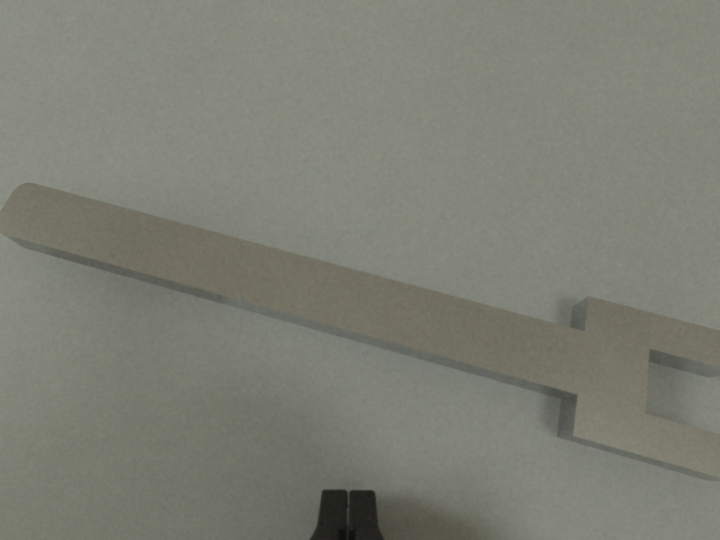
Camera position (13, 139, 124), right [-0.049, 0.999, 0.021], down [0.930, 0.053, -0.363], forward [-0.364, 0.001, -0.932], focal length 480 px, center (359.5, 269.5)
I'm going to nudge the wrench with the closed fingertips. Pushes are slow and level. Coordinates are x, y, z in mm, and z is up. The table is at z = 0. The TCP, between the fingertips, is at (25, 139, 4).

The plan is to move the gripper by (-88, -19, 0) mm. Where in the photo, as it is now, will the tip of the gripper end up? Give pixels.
(298, 172)

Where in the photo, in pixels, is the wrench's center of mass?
(380, 312)

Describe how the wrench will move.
It slides, and turns clockwise by about 25° (seen from above).

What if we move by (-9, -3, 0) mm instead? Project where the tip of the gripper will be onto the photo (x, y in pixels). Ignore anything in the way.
(338, 471)

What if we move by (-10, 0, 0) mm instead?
(350, 466)
